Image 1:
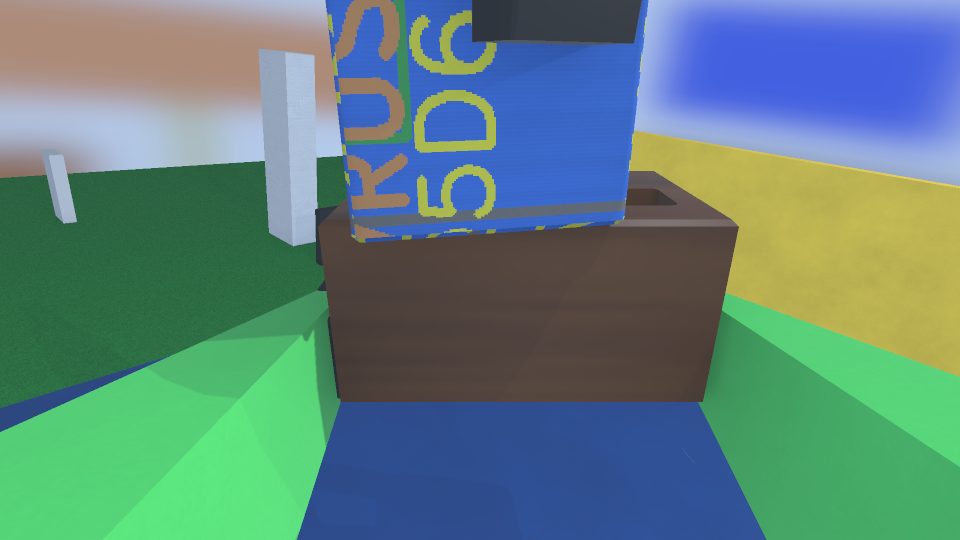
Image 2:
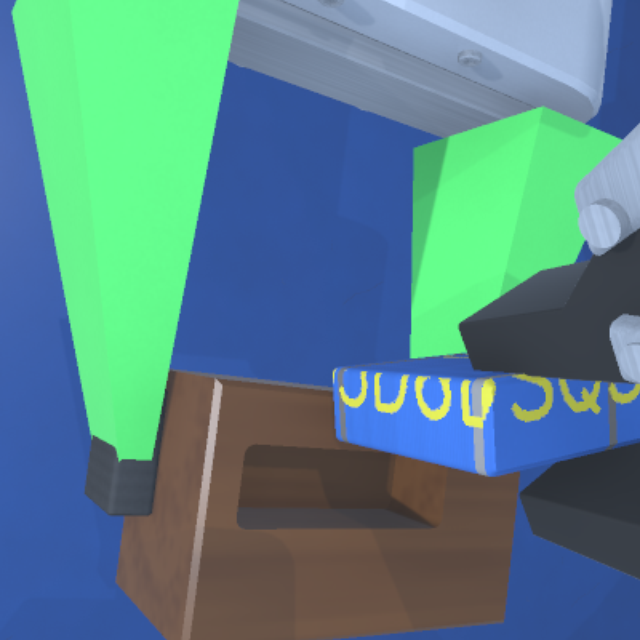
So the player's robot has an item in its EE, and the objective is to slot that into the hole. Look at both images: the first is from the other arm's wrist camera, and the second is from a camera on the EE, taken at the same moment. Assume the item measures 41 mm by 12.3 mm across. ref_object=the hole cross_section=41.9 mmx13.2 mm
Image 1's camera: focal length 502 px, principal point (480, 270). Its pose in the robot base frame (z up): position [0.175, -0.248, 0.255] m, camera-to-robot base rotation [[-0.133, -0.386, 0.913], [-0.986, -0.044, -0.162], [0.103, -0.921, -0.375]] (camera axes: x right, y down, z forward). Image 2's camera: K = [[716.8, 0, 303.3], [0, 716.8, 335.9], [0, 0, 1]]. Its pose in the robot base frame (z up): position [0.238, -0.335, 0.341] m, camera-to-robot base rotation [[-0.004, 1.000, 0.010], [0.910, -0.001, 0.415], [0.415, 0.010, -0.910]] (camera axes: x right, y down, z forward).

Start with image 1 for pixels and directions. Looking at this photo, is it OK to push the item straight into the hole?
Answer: No. Turn the item 12° clockwise, as seen from its back end. Move the item 11.9 mm right and 19.3 mm away from the camera. Then push it straight in.
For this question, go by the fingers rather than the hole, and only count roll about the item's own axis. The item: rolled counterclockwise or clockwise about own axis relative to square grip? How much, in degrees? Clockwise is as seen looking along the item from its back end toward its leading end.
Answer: Clockwise, 22°
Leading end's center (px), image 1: (487, 222)
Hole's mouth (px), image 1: (557, 196)
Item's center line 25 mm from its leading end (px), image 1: (487, 48)
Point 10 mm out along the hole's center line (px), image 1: (560, 142)
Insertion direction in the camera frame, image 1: [0.00, 0.92, 0.38]
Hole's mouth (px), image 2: (351, 489)
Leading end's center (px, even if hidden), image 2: (426, 390)
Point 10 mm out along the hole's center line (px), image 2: (387, 502)
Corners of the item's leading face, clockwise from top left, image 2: (334, 372), (503, 352), (506, 406), (337, 435)
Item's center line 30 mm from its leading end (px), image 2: (564, 406)
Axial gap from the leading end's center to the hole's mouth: 0.3 mm
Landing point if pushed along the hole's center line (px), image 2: (425, 390)
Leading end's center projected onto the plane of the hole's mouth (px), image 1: (487, 224)
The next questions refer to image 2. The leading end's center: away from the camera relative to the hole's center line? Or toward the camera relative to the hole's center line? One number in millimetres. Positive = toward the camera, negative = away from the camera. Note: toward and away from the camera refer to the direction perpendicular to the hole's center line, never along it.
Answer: -11.3
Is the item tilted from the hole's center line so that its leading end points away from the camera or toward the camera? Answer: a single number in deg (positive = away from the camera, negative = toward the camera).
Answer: 0
